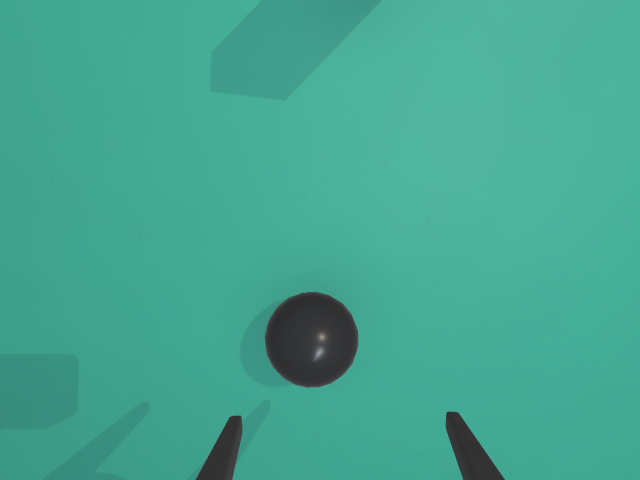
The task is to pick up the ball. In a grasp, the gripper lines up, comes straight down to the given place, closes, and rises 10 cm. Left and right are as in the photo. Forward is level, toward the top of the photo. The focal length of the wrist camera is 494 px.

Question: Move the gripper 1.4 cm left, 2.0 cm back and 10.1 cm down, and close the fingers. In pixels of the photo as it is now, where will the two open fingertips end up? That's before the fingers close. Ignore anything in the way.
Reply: (247, 326) and (370, 324)

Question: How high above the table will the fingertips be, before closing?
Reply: 2.9 cm

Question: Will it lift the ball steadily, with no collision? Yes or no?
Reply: Yes

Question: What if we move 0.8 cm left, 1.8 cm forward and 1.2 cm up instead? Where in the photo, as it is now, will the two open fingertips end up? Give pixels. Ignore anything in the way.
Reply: (205, 397) and (433, 393)
